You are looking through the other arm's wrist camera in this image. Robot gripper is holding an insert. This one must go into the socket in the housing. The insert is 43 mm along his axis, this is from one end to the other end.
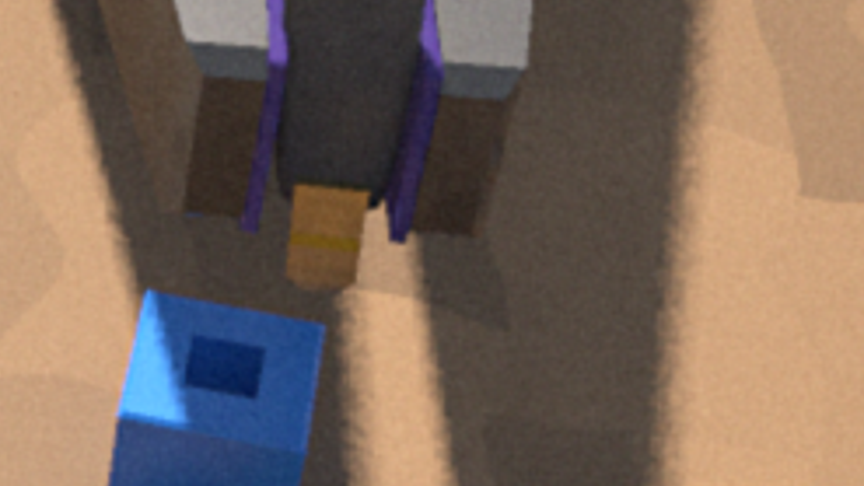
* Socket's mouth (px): [224, 366]
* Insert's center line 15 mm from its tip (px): [337, 137]
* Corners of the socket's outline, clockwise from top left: [192, 333], [266, 348], [256, 400], [181, 385]
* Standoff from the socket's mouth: 11.6 mm
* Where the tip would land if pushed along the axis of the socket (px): [299, 383]
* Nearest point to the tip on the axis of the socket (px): [242, 262]
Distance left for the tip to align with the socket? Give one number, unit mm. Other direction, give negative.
6.3
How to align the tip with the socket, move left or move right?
Left
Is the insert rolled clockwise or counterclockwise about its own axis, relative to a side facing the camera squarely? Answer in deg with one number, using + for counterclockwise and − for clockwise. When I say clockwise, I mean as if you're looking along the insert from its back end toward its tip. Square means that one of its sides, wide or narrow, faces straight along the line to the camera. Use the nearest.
1
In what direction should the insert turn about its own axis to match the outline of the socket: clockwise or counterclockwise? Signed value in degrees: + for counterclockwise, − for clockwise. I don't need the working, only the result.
-3
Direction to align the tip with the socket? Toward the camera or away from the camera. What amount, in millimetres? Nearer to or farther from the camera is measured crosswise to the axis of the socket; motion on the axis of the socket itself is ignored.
Away, 0.2 mm
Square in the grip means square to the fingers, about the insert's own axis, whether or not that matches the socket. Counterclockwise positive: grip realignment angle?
+7°
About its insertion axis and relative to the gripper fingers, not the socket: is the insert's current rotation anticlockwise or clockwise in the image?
clockwise
